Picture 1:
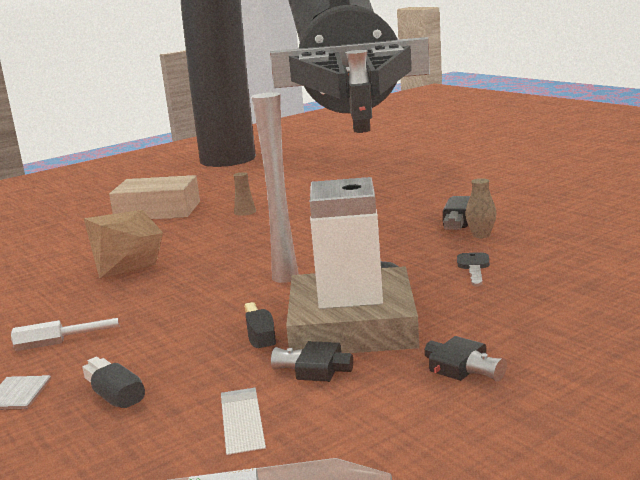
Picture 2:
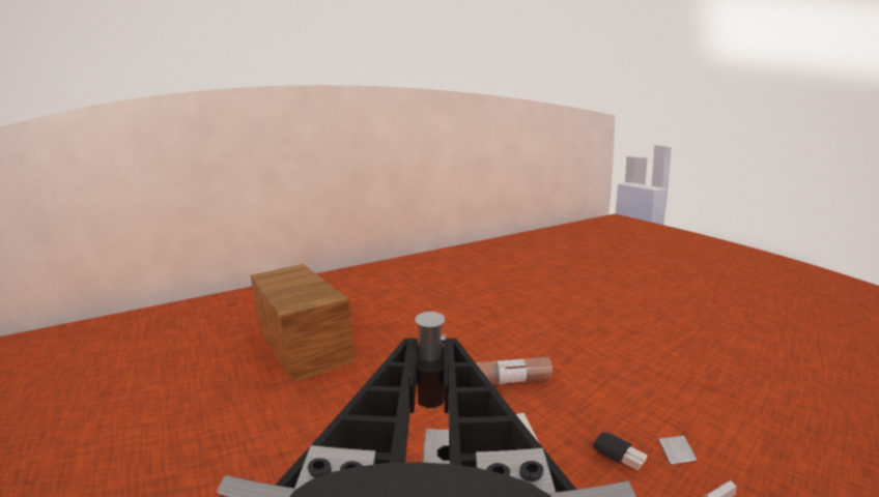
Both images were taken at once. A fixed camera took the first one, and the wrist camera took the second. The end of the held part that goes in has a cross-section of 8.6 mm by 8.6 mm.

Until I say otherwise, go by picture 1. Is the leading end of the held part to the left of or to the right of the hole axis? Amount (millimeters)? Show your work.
Tip at (362, 131), hole at (351, 187)
Gap along the axis ≈ 29.6 mm
Pushed straight in, it lands at (365, 186)
Its miss has a component of 14.1 px to the right
Scale that way ≈ 1.92 px/mm
Offset = 14.1 / 1.92 = 7.3 mm
=> Right, 7.3 mm
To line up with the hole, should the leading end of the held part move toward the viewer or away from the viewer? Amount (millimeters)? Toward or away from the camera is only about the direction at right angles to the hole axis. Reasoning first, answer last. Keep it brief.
Picture 1: tip at (362, 131), hole at (351, 187)
Picture 2: tip at (431, 402), hole at (447, 452)
Let g be the gap along the axis, d the offset away from picture 1's camera, and s the offset to the right in picture 1
s ≈ 7.3 mm
In picture 1 it looks 28.0 mm out along the axis: 0.96 g + 0.28 d = 28.0
In picture 2 it looks 21.4 mm out along the axis: 0.68 g - 0.73 d + 0.01 s = 21.4
Solving: g = 29.6 mm, d = -1.6 mm
=> Away, 1.6 mm
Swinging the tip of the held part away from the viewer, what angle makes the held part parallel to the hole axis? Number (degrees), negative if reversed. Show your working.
If it were straight, the held part would be seen about 78° from end-on
It's seen about 78° from end-on
Its rear end leans 78 - 78 = 0°
=> 0
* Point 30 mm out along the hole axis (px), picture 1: (347, 130)
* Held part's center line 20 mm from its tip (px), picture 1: (359, 91)
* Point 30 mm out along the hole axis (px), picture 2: (448, 404)
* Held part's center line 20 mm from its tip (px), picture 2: (430, 363)
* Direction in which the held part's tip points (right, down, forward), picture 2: [0.00, 0.96, 0.29]
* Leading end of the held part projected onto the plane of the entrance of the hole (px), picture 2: (431, 450)
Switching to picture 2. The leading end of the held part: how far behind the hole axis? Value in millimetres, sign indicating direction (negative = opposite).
1.9
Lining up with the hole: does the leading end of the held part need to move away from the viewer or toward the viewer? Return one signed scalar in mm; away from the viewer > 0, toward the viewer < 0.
-1.9
